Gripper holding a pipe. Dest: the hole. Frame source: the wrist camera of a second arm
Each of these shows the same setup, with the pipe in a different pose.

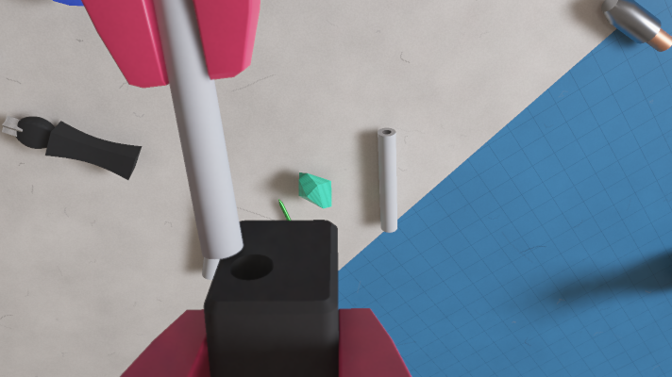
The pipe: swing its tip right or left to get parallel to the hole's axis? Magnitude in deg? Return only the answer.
Left, 5 degrees
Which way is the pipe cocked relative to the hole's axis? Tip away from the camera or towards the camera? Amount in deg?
Towards, 7 degrees
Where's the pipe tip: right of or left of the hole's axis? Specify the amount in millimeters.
Left, 6.1 mm
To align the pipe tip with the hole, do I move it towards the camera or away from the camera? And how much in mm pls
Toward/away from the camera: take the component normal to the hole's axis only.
Towards, 7.1 mm
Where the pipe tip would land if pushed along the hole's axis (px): [222, 252]
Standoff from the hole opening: 0.9 mm

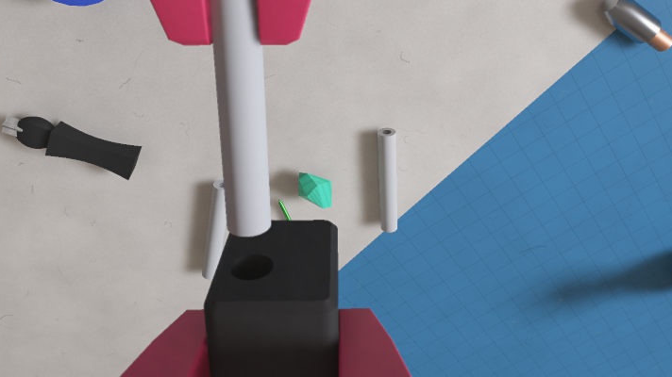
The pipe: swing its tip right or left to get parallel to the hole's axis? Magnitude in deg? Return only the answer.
0 degrees
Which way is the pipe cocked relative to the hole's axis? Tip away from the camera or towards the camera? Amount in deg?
0 degrees
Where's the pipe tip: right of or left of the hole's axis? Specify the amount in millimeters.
0.0 mm
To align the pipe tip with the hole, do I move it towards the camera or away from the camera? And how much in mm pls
0.0 mm
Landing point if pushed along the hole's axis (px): [251, 266]
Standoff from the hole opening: 10.4 mm

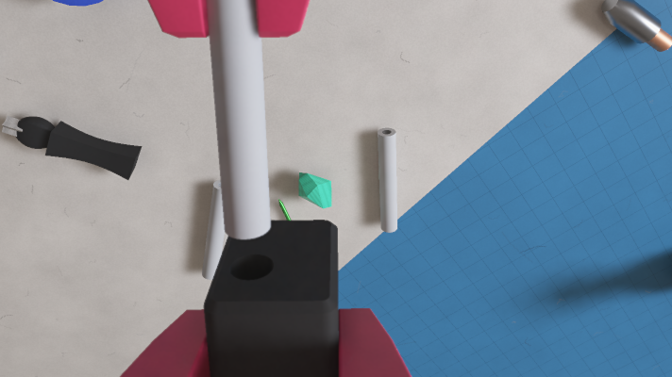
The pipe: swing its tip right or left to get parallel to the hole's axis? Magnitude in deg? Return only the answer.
0 degrees
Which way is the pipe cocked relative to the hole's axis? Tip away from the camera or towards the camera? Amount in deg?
0 degrees
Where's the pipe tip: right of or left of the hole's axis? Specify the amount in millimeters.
Left, 0.4 mm
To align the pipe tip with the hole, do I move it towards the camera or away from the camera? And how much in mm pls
Away, 4.6 mm
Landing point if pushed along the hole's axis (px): [251, 279]
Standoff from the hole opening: 12.7 mm

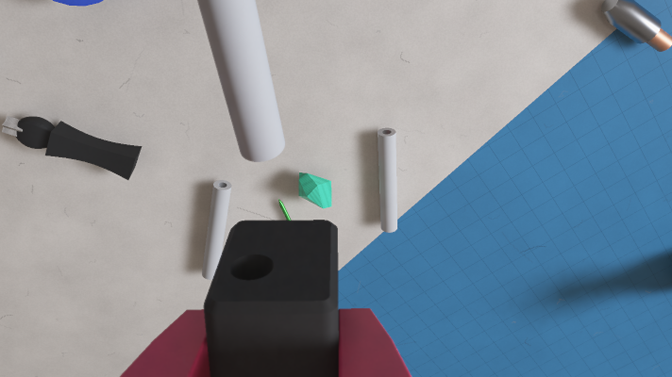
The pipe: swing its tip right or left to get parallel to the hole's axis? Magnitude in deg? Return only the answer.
Left, 9 degrees
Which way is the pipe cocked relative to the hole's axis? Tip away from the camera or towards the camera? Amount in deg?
Away, 18 degrees
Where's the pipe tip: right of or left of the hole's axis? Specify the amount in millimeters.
Right, 3.7 mm
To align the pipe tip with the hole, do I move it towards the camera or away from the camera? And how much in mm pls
Towards, 0.2 mm
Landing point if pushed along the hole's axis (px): [268, 264]
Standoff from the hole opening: 28.1 mm

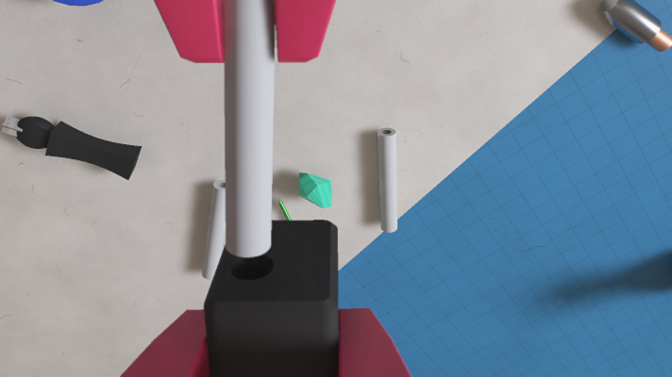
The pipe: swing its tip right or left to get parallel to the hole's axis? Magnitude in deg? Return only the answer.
Right, 3 degrees
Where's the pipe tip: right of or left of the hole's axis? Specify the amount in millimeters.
Left, 0.4 mm
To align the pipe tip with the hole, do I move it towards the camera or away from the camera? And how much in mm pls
Away, 3.6 mm
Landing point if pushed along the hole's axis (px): [250, 276]
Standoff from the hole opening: 7.9 mm

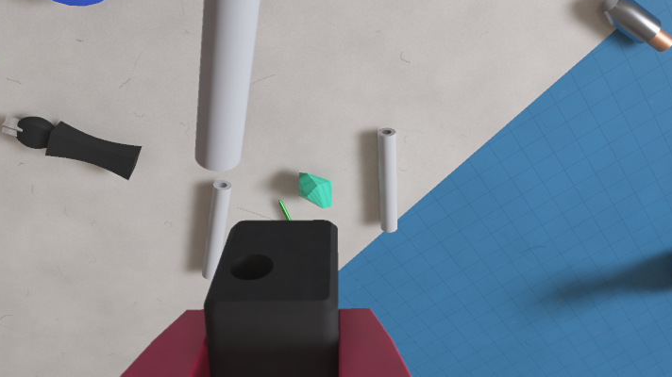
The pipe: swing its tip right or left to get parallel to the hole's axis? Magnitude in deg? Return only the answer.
Right, 8 degrees
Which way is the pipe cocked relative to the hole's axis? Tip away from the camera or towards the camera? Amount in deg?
Away, 19 degrees
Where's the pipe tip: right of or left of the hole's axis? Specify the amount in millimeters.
Left, 5.4 mm
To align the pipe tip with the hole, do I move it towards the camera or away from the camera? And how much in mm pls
Towards, 2.5 mm
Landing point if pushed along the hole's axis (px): [226, 263]
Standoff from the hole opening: 25.8 mm

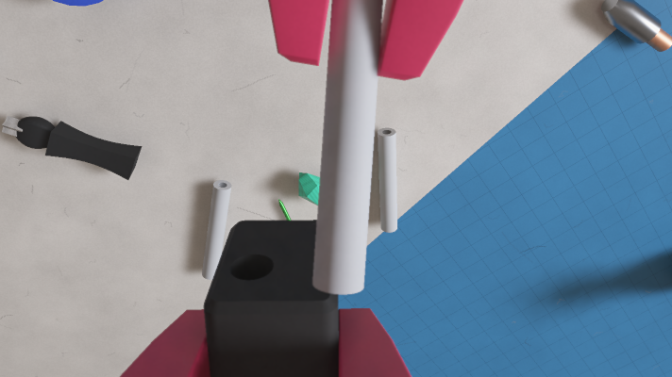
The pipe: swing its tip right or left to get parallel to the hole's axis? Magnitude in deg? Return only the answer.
Right, 6 degrees
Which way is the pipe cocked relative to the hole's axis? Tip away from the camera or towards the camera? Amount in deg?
Towards, 17 degrees
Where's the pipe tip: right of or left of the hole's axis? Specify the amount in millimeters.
Right, 17.0 mm
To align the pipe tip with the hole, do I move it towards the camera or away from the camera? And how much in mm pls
Away, 20.1 mm
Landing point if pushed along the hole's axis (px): [338, 324]
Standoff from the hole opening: 8.7 mm

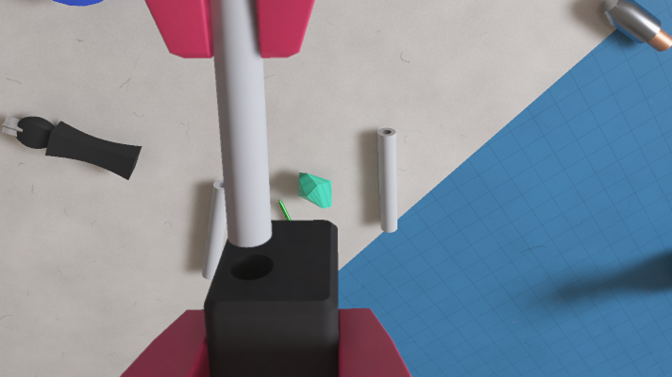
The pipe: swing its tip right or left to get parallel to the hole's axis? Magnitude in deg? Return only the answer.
0 degrees
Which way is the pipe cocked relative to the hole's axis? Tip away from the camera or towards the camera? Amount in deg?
0 degrees
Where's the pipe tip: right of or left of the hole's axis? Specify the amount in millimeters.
0.0 mm
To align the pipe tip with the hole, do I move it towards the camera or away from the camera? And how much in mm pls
0.0 mm
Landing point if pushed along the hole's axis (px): [251, 266]
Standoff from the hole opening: 7.9 mm
